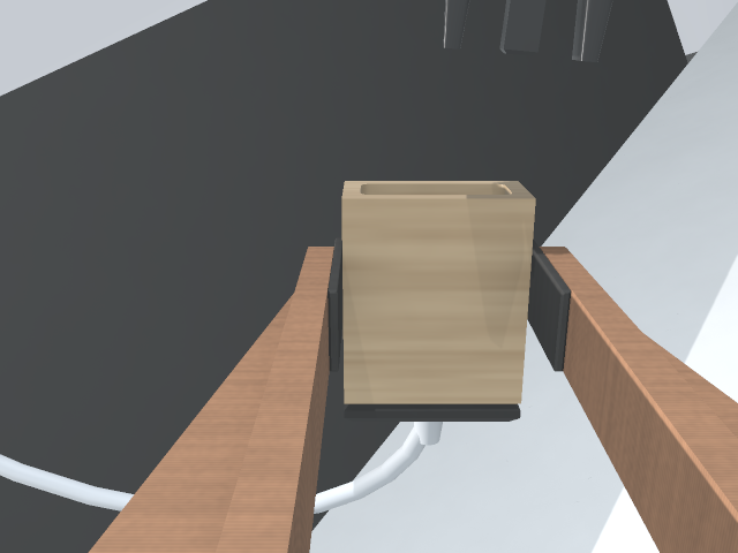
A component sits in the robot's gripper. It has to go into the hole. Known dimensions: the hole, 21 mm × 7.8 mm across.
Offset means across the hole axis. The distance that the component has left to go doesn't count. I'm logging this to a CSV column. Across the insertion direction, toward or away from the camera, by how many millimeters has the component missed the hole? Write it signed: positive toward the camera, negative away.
7.3
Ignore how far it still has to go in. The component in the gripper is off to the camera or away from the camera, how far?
To the camera, 7.3 mm.
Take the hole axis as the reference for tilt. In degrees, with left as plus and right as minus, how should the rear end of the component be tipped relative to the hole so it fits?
+5°
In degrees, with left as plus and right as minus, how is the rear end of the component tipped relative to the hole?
-5°
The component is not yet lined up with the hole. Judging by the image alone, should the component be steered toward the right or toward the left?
Toward the left
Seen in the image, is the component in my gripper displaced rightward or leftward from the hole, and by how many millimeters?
Rightward, 10.0 mm
